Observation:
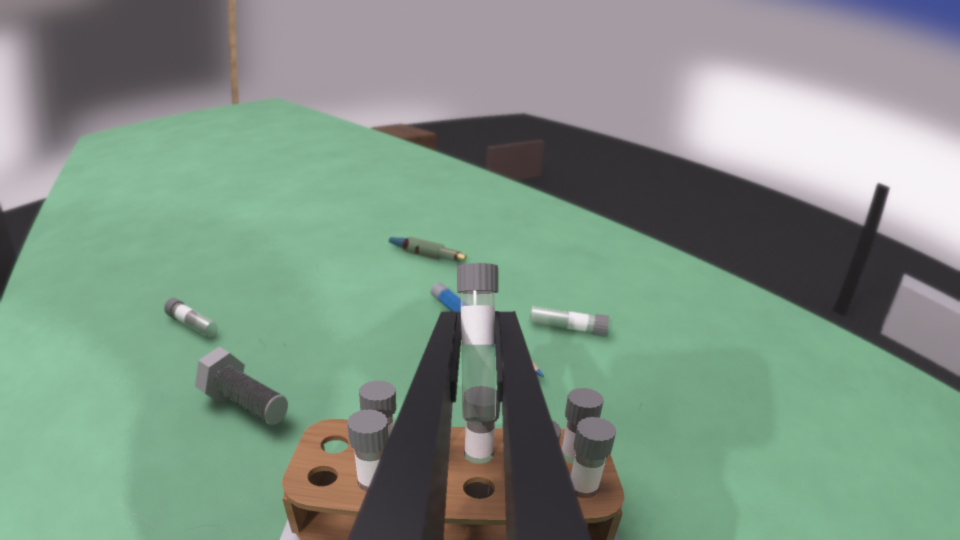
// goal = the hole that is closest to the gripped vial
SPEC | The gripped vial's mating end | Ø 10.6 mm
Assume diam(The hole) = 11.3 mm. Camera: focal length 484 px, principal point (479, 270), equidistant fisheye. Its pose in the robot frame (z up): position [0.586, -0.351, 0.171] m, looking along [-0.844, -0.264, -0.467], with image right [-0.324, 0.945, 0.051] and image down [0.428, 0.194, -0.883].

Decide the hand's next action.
Swing the gripped vial's rear end 4° right and 27° toward the camera, pivoting on its tip. Shift the gripped vial 1.4 mm right. Then guide it straight in.
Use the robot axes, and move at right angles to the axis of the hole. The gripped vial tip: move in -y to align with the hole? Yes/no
no
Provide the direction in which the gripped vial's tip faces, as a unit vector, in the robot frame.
[0.54, 0.24, -0.80]
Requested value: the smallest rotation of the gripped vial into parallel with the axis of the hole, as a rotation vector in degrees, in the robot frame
[-12, 25, 0]
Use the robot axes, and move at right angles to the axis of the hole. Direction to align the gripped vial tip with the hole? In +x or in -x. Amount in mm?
0.8 mm -x
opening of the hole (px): (479, 487)
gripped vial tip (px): (479, 419)
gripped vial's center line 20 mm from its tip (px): (478, 356)
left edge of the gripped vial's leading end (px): (464, 419)
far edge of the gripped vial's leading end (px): (479, 417)
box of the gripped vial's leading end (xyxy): [464, 417, 494, 421]
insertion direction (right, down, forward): [-0.05, 0.95, 0.32]
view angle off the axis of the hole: 45°
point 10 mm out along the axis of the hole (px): (480, 467)
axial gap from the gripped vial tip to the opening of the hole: 30.9 mm
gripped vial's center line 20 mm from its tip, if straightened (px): (482, 365)
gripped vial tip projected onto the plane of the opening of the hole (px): (474, 488)
